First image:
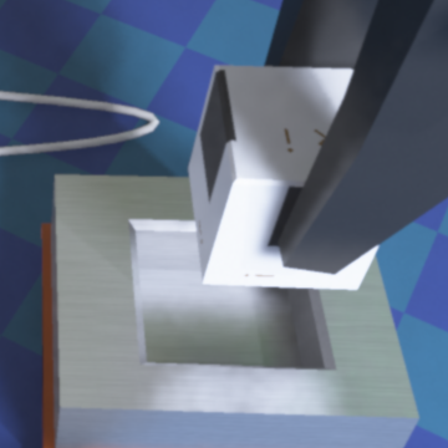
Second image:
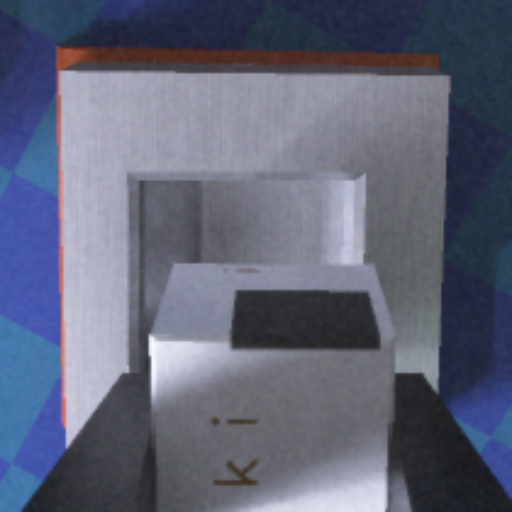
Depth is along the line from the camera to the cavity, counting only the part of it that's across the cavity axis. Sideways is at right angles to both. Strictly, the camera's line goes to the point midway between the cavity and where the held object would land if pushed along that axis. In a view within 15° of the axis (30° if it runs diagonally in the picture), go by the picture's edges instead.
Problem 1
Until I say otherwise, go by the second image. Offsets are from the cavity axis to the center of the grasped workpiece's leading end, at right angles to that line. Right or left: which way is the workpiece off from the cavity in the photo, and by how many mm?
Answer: Right, 3.6 mm
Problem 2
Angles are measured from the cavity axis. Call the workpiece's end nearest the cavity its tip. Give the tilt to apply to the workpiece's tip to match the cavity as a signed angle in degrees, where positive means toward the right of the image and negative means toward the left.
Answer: -3.0°
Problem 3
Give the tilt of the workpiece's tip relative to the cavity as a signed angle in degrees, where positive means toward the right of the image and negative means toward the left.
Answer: +3.0°
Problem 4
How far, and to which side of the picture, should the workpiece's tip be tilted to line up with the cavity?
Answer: 3.0° to the left
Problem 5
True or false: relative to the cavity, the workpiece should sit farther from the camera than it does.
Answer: False
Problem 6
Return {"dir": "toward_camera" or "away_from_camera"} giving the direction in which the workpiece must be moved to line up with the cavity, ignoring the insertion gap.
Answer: {"dir": "toward_camera"}
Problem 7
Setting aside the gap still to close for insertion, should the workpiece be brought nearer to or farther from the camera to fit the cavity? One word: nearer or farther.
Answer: nearer
